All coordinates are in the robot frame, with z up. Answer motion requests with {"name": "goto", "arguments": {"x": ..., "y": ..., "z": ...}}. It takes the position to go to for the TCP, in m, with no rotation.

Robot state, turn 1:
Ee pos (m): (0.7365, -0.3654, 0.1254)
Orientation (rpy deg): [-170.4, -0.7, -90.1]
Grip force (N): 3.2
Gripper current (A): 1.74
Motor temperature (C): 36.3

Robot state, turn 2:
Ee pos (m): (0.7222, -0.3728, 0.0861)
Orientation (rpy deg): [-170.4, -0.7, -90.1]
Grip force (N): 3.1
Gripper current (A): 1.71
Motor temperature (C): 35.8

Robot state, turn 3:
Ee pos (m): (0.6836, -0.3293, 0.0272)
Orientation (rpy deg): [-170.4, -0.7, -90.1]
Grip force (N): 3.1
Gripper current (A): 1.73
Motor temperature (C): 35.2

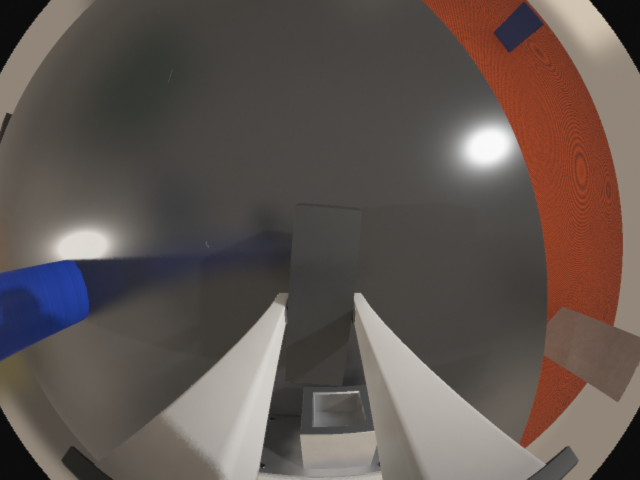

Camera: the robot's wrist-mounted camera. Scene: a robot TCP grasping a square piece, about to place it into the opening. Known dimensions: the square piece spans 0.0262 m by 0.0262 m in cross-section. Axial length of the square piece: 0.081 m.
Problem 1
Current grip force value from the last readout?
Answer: 3.1 N
